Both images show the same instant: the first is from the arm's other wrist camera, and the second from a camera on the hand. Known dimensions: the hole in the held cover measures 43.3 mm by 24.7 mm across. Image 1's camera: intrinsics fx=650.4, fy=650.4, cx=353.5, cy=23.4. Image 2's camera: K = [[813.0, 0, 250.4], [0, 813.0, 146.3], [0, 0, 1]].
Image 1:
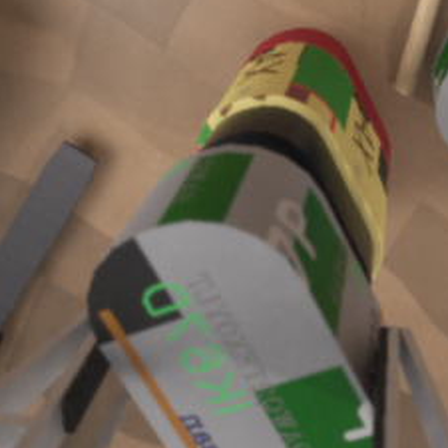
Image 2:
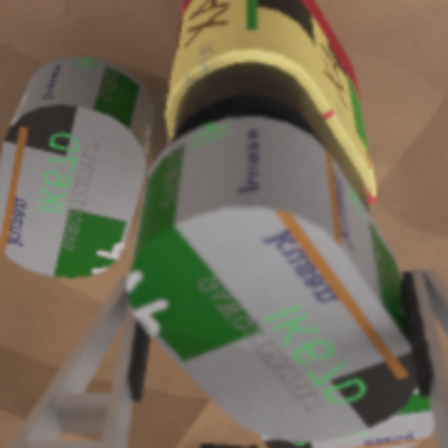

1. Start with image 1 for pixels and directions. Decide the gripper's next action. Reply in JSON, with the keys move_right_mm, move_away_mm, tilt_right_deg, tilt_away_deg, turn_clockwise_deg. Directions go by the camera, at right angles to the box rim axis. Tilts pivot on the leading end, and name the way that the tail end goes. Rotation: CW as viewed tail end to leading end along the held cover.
{"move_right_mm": 0.0, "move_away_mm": 0.0, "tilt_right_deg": 0, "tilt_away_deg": 0, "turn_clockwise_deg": 0}
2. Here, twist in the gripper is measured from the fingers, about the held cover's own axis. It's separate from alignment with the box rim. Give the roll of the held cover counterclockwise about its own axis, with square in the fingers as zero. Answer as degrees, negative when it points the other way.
28
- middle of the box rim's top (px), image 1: (280, 238)
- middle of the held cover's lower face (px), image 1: (267, 278)
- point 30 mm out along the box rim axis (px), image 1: (236, 380)
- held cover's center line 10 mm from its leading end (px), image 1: (253, 325)
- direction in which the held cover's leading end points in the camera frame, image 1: [0.08, -0.30, 0.95]
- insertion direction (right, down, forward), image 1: [0.08, -0.30, 0.95]
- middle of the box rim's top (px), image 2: (275, 198)
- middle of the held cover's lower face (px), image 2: (277, 240)
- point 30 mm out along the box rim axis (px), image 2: (280, 338)
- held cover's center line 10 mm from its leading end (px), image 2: (278, 287)
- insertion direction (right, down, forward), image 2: [0.00, -0.58, 0.81]
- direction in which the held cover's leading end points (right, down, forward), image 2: [0.01, -0.58, 0.81]
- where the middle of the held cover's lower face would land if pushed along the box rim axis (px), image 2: (275, 198)
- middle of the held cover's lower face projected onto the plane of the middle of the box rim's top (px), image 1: (280, 238)
